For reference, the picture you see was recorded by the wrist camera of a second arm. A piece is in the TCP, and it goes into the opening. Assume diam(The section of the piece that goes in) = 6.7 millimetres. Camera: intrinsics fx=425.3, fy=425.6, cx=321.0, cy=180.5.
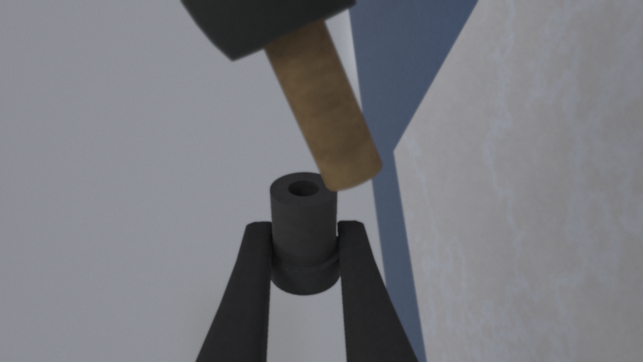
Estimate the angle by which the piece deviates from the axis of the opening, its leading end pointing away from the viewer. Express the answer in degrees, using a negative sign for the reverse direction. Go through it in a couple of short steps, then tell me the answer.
If it were straight, the piece would be seen about 61° from end-on
It's seen about 72° from end-on
Its rear end leans 72 - 61 = 11° away from the viewer, so its leading end points toward the viewer
Final answer: -11
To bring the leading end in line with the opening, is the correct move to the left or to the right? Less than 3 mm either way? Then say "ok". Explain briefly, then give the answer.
Leading end at [355, 176], opening at [303, 188]
Gap along the axis ≈ 28.0 mm
Pushed straight in, it lands at [346, 349]
Its miss has a component of 40.6 px to the right
Scale that way ≈ 5.33 px/mm
Offset = 40.6 / 5.33 = 7.6 mm
Final answer: left
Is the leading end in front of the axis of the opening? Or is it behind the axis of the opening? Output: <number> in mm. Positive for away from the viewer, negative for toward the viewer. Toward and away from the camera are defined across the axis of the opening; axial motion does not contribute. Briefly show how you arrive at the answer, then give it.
Leading end at [355, 176], opening at [303, 188]
Gap along the axis ≈ 28.0 mm
Pushed straight in, it lands at [346, 349]
Its miss has a component of 151.2 px toward the viewer
Scale that way ≈ 3.39 px/mm
Offset = 151.2 / 3.39 = 44.6 mm
Final answer: -44.6
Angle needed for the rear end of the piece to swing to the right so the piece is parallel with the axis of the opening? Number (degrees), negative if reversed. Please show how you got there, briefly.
Leading end at [355, 176]
10 mm back along its center line: [318, 91]
If it were straight, that would be at [359, 87]
The difference has a component of 40.3 px to the left
At about 9.97 px/mm, that's 40.3 / 9.97 = 4.0 mm
Its rear end leans asin(4.0 / 10) = 24° that way, so its leading end points to the right
Final answer: 24
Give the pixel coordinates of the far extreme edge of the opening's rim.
[304, 180]
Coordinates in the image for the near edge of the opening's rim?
[303, 196]
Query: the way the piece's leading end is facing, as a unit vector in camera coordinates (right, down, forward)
[0.40, 0.87, 0.28]
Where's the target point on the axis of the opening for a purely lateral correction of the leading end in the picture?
[301, 67]
